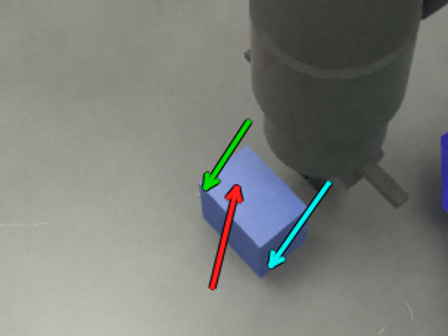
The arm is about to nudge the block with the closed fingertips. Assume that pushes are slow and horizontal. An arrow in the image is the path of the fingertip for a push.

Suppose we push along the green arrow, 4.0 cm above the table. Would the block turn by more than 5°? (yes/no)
yes
